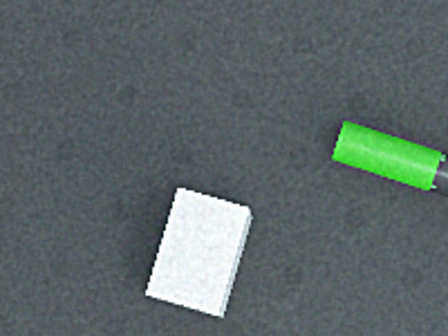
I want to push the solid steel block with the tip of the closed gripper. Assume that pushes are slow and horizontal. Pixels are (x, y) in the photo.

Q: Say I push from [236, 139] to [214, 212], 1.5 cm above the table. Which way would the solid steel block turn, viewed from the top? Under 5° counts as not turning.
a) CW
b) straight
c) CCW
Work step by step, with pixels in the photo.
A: In the photo, it goes mostly down.
The center of mass is at [201, 254].
The push's line passes through the center of mass.
Pushing down, through the center of mass, slides it with almost no turn.
Answer: b
